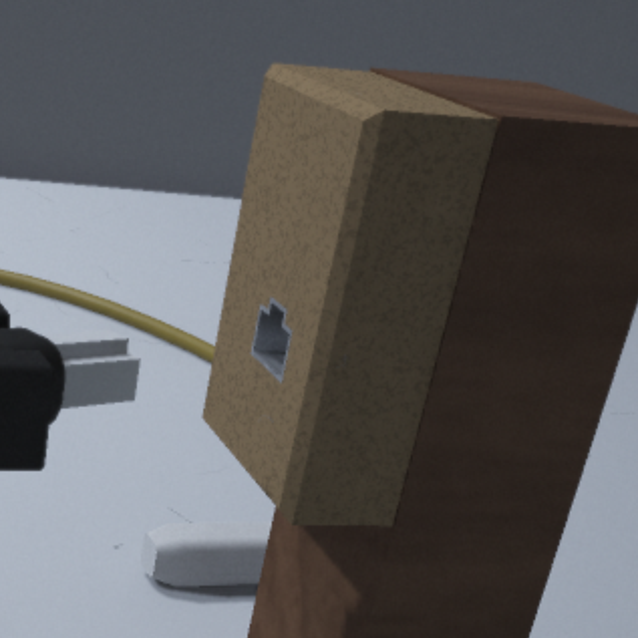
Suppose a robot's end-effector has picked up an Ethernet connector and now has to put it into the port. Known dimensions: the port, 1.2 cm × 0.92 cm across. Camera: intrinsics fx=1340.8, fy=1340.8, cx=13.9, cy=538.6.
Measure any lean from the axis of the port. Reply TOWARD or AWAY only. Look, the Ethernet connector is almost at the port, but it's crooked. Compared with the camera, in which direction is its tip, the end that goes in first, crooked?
AWAY
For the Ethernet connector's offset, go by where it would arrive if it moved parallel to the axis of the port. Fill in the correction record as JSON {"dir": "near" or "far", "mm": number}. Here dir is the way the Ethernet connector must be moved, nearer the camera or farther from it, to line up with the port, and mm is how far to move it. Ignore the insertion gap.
{"dir": "near", "mm": 1.2}
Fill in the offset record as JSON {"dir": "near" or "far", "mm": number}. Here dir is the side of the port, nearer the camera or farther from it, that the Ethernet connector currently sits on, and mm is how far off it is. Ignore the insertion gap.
{"dir": "far", "mm": 1.2}
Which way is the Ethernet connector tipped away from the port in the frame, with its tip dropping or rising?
rising
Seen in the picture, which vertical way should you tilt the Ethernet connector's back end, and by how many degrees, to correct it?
Up, 5°
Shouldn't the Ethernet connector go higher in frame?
Yes
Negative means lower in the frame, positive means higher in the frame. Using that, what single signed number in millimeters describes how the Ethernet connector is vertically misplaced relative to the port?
-4.9 mm
